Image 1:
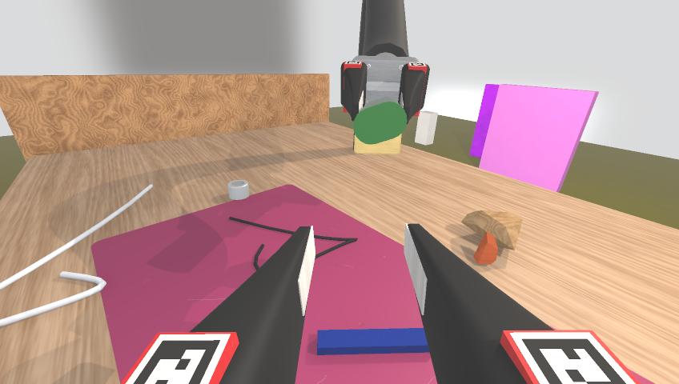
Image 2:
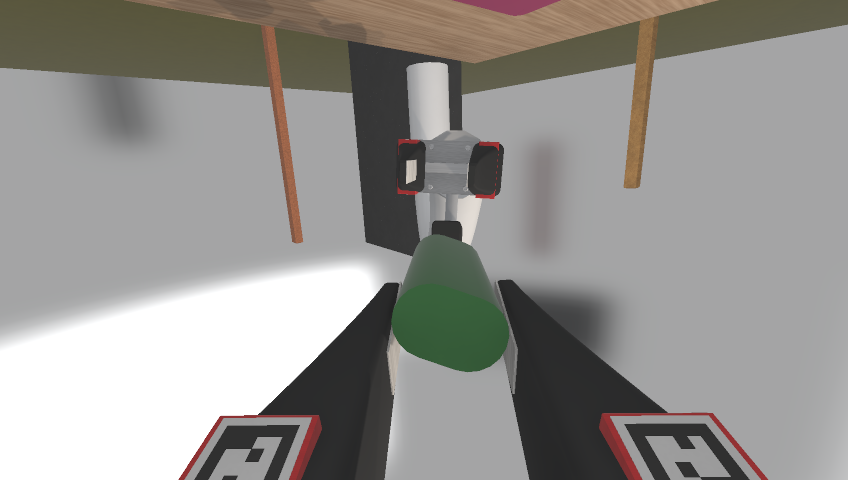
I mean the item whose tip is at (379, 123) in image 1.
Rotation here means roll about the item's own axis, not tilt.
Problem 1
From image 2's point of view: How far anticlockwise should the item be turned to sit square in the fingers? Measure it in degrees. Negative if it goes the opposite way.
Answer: +21

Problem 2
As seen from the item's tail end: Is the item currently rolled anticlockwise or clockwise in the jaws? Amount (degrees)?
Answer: Clockwise, 21°
